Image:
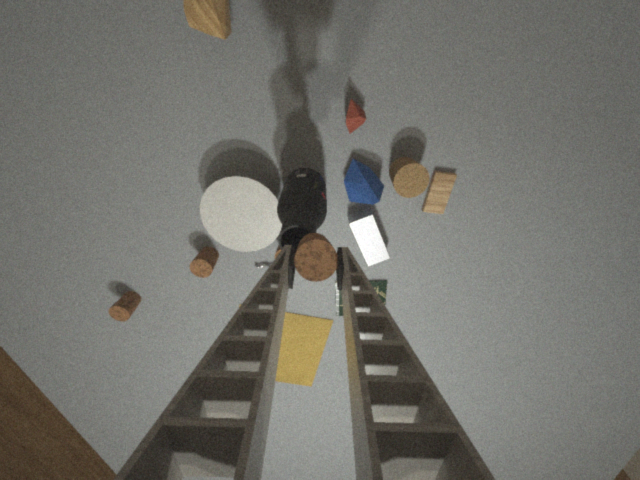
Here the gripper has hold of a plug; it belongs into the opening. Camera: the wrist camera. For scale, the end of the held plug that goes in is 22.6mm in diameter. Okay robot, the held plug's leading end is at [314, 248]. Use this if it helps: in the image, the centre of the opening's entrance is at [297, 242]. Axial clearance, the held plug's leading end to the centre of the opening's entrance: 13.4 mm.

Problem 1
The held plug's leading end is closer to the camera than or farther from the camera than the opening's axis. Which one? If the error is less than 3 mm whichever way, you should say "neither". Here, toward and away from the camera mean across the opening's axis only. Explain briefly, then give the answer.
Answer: Leading end at [314, 248], opening at [297, 242]
Gap along the axis ≈ 13.4 mm
Pushed straight in, it lands at [314, 238]
Its miss has a component of 5.5 px closer to the camera
Scale that way ≈ 1.27 px/mm
Offset = 5.5 / 1.27 = 4.3 mm
So: Closer
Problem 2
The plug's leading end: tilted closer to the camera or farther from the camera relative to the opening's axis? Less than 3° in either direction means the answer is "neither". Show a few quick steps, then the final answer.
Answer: If it were straight, the plug would be seen about 31° from end-on
It's seen about 14° from end-on
Its tail end leans 31 - 14 = 17° closer to the camera, so its leading end points farther from the camera
So: Farther
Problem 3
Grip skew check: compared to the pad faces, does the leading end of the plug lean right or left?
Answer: Left
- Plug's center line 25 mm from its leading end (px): [316, 258]
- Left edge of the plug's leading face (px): [298, 247]
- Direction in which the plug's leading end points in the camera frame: [-0.06, -0.21, 0.98]
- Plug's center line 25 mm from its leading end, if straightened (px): [313, 270]
